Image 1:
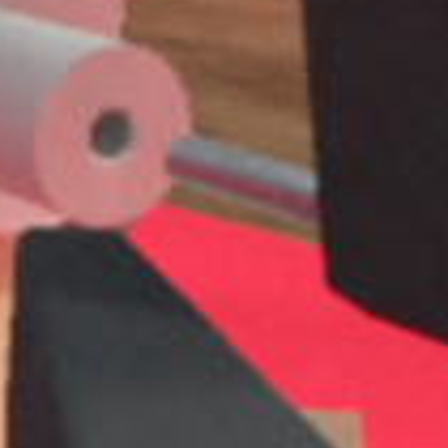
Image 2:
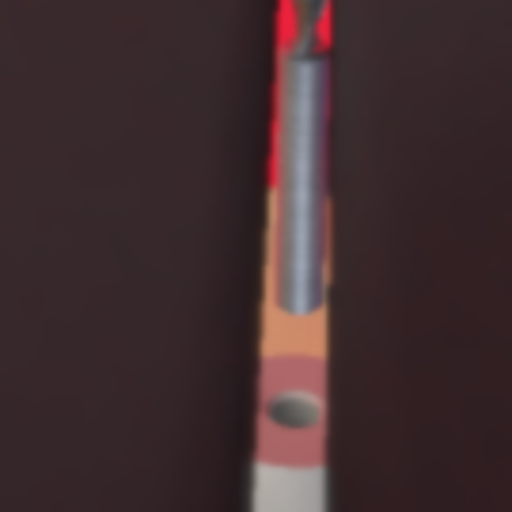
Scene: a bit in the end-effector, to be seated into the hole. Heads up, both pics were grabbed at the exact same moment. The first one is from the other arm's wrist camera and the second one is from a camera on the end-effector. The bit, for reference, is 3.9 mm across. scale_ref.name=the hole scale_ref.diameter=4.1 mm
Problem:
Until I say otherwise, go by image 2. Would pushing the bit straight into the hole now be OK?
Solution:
Yes. It's lined up and straight, so slide it straight in.
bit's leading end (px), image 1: [181, 158]
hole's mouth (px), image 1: [112, 135]
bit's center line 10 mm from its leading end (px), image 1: [258, 182]
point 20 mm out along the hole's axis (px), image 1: [260, 182]
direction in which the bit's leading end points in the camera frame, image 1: [-0.44, -0.23, 0.87]
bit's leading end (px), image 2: [299, 304]
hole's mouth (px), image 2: [295, 409]
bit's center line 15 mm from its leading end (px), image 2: [303, 136]
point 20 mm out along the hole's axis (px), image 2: [302, 191]
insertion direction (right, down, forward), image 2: [-0.02, 0.92, 0.38]
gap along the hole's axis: 9.8 mm
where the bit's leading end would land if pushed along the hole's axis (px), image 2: [295, 409]
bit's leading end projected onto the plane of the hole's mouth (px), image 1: [112, 135]
